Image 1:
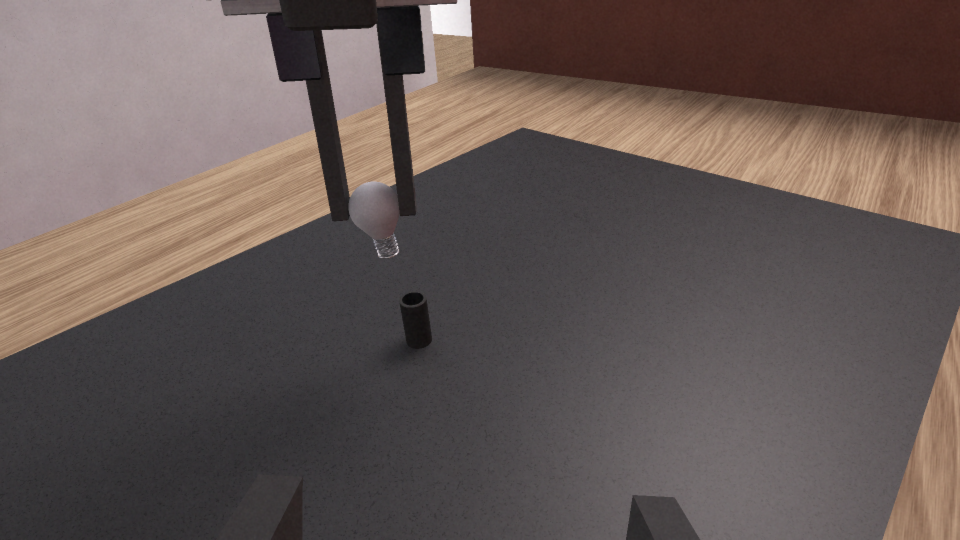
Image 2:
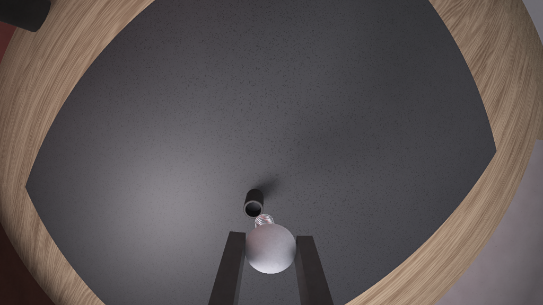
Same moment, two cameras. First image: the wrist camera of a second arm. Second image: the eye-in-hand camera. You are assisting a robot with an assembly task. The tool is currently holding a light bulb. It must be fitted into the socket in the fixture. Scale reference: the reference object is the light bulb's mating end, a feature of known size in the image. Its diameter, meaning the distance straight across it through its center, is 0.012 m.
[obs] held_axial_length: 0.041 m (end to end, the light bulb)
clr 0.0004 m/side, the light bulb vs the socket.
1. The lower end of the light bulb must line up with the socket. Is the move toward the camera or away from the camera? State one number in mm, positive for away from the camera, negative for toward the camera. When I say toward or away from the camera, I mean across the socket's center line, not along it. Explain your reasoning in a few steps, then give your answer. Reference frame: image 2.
Image 2: leading end at (263, 221), socket at (253, 209)
Image 1: leading end at (389, 253), socket at (412, 298)
Let g be the gap along the axis, d the offset away from image 2's camera, and s the offset to the right in image 2
s ≈ 8.0 mm
In image 2 it looks 6.6 mm out along the axis: 0.38 g + 0.92 d - 0.06 s = 6.6
In image 1 it looks 26.0 mm out along the axis: 0.81 g + 0.58 d + 0.06 s = 26.0
Solving: g = 36.9 mm, d = -7.6 mm
=> 7.6
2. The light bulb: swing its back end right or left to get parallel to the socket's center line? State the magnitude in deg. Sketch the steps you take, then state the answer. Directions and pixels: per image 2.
Leading end at (263, 221)
30 mm back along its center line: (271, 251)
If it were straight, that would be at (264, 246)
The difference has a component of 7.6 px right
At about 2.01 px/mm, that's 7.6 / 2.01 = 3.8 mm
Its back end leans asin(3.8 / 30) = 7° that way, so its leading end points left
=> 7 degrees left
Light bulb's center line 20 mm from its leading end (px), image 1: (378, 220)
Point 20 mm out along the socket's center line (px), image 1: (408, 270)
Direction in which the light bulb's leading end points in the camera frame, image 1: [0.19, 0.86, 0.47]
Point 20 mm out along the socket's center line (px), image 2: (251, 220)
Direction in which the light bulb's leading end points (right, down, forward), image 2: [-0.17, -0.22, 0.96]
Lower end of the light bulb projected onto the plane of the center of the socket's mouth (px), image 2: (263, 201)
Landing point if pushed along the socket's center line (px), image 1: (398, 307)
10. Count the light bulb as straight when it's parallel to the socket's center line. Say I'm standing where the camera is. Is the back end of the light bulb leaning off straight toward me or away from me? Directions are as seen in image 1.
Away
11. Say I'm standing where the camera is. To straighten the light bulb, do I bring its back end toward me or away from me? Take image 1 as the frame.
Toward
